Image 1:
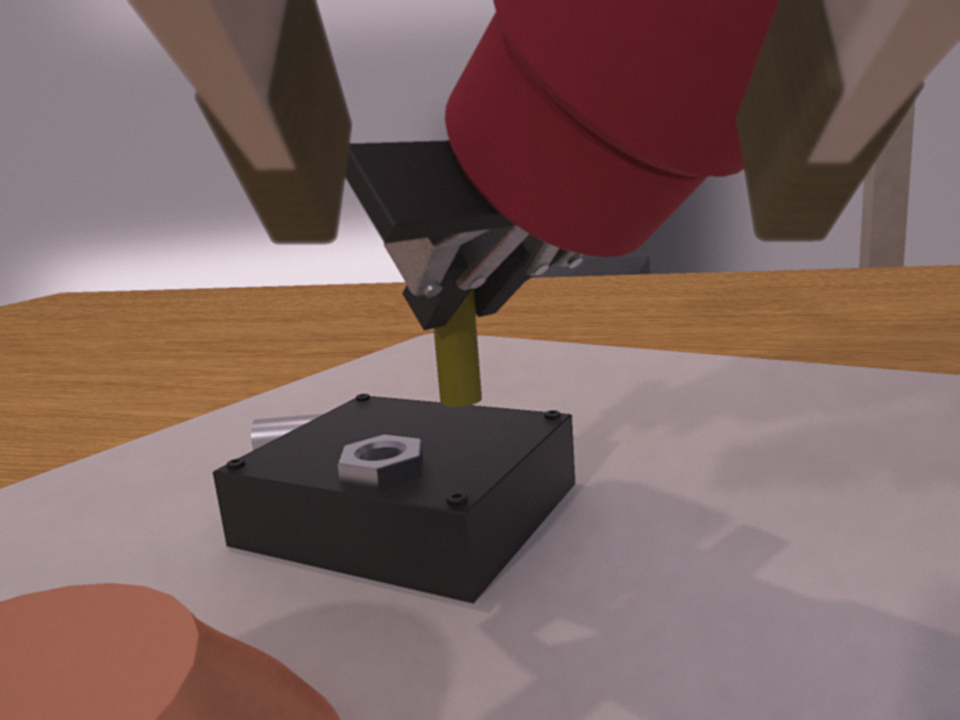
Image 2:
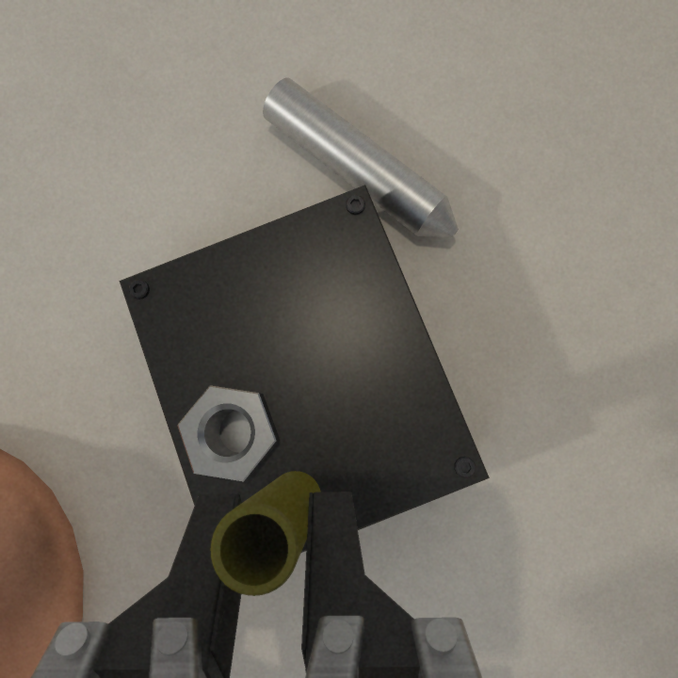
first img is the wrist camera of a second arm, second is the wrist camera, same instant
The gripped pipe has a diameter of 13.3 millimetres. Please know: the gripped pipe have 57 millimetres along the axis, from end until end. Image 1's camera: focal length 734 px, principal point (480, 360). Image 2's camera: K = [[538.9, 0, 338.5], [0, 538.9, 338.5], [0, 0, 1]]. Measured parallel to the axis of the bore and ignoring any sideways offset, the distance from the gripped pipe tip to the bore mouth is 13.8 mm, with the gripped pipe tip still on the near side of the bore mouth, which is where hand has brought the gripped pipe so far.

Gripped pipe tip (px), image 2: (295, 497)
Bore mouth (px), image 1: (380, 450)
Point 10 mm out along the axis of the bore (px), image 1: (376, 420)
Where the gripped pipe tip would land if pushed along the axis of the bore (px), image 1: (464, 441)
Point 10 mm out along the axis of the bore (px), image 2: (216, 434)
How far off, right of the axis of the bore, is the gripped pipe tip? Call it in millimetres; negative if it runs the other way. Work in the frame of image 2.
21.6
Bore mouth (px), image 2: (226, 432)
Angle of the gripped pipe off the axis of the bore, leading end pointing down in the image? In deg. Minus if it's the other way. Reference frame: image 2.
0.7
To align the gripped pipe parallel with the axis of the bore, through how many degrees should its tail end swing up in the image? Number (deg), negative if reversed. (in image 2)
-0.7
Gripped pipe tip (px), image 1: (461, 400)
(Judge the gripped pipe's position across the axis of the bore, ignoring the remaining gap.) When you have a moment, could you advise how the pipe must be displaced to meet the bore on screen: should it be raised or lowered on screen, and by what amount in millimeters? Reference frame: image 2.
Raised, 15.8 mm
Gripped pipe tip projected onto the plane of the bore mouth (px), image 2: (301, 490)
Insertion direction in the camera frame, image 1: [0.08, 0.96, 0.26]
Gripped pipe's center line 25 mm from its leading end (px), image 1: (454, 321)
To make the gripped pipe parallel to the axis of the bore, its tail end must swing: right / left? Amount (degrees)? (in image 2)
Left, 1.0 degrees
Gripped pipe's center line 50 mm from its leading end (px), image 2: (261, 539)
